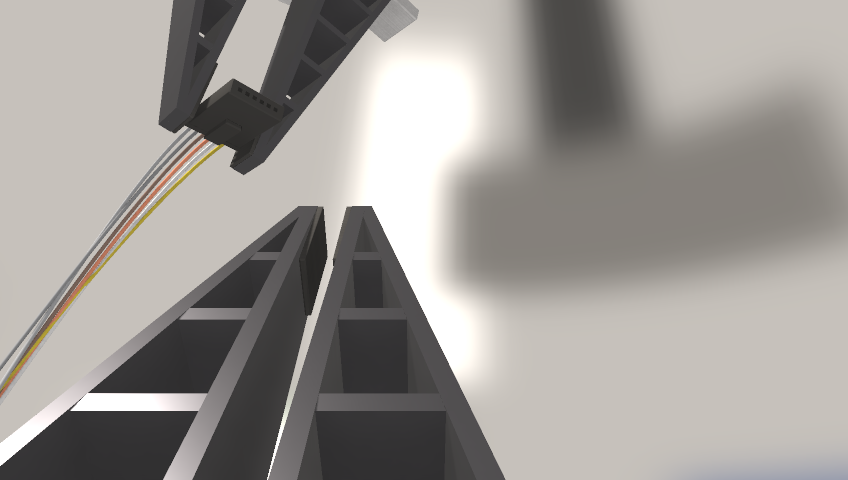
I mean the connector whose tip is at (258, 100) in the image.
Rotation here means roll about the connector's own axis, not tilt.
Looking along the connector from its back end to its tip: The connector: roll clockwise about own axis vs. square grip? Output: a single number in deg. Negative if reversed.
7
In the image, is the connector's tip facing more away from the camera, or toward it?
Toward
